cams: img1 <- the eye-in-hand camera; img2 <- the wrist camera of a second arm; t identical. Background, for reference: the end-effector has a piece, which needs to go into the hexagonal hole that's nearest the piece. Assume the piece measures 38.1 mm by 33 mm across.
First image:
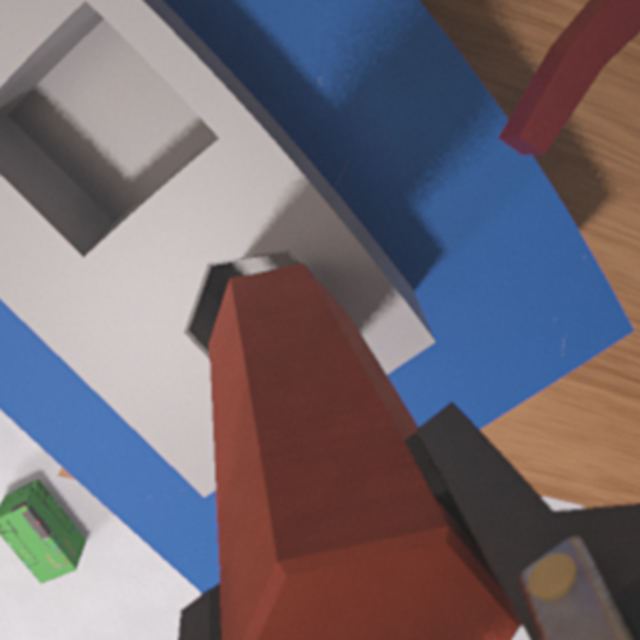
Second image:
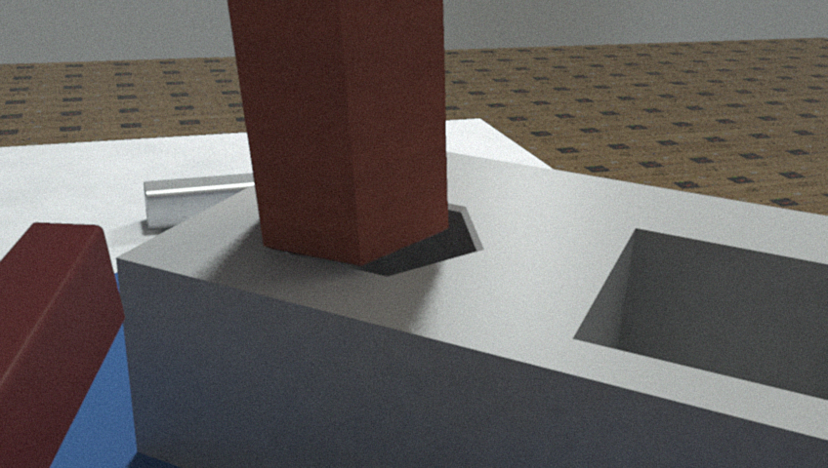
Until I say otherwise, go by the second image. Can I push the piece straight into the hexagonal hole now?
Not yet. Tilt the piece's rear end 5 deg right and 7 deg to the far side, pivoting on its tip. Move the piece 4.8 mm right and 1.1 mm to the far side. Then guide it straight in.
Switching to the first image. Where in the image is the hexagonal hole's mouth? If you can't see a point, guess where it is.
(260, 321)
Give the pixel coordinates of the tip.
(278, 328)
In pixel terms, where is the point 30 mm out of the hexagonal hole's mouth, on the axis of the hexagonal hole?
(255, 368)
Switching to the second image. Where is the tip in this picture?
(353, 217)
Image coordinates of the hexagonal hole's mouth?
(378, 227)
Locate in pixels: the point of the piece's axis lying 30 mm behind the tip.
(340, 63)
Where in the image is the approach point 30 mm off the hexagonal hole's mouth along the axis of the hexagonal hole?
(382, 71)
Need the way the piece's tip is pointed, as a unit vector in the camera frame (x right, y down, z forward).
[0.04, 0.86, 0.50]
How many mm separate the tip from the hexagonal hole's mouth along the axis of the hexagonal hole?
2.5 mm
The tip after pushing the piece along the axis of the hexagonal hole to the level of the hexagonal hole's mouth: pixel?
(353, 229)
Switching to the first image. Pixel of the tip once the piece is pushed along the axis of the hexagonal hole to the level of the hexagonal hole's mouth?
(278, 324)
